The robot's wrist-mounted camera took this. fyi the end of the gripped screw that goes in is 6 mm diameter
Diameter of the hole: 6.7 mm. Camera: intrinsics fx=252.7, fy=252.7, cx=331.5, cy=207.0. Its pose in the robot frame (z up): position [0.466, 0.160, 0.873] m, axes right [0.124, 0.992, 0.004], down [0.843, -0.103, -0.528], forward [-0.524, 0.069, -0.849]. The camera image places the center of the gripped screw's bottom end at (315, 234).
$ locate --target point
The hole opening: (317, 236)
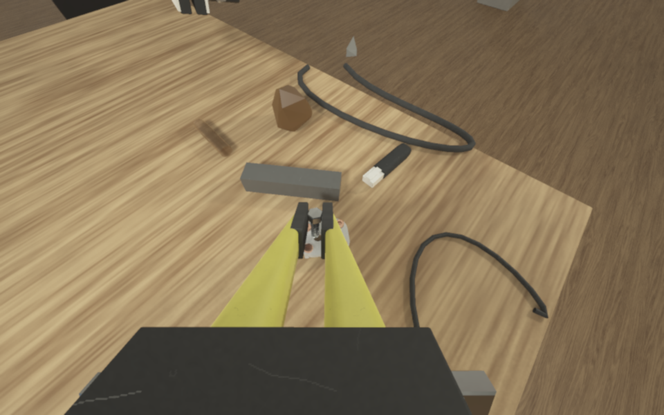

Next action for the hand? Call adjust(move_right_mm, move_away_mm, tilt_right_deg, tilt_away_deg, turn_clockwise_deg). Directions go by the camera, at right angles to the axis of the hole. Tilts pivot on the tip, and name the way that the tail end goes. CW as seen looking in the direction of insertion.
adjust(1.9, -0.6, -4, -10, 0)
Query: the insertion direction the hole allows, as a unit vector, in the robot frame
[0.00, 0.00, -1.00]
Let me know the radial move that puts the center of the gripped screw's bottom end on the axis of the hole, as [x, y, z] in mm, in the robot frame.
[0.6, 1.9, 0.0]
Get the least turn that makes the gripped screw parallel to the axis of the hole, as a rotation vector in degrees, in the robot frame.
[4, 10, 0]
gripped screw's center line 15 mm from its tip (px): (315, 221)
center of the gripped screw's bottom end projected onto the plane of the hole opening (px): (315, 236)
